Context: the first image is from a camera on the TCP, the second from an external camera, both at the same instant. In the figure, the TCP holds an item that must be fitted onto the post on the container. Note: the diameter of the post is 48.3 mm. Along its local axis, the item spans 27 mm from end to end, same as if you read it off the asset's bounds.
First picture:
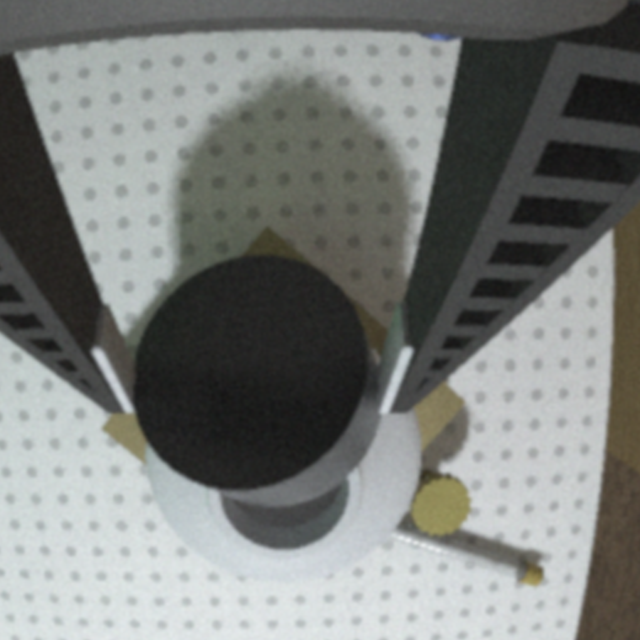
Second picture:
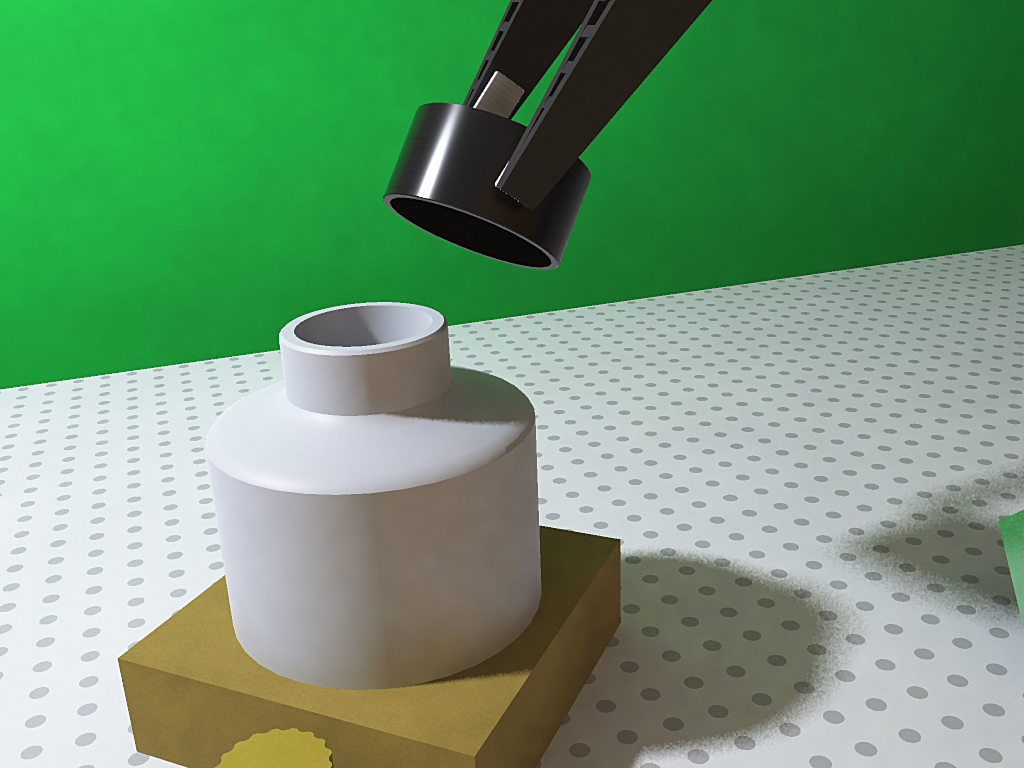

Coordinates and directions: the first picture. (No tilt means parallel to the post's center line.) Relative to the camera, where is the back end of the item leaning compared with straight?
Toward the camera
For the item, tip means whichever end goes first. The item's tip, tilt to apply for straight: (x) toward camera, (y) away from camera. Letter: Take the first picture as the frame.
x
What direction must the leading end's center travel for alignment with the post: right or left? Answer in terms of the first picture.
Right
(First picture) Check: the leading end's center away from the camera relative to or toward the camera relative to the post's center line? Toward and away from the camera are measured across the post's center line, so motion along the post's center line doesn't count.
Toward
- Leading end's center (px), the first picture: [276, 400]
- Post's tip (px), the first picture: [284, 491]
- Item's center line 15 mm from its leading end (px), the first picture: [259, 382]
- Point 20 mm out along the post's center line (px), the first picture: [284, 518]
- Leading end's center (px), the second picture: [470, 234]
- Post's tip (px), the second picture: [363, 324]
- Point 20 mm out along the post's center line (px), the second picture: [357, 256]
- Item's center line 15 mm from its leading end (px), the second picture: [488, 186]
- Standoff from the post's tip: 23 mm
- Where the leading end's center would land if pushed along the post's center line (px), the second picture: [474, 308]
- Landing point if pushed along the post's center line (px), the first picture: [277, 382]
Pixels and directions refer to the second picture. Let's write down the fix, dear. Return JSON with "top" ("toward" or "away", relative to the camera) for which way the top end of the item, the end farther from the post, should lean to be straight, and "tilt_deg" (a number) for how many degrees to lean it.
{"top": "toward", "tilt_deg": 23}
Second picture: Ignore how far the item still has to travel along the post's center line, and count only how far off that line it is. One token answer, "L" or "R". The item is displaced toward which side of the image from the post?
R
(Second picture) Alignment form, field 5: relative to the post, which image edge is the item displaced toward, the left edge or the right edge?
Right edge
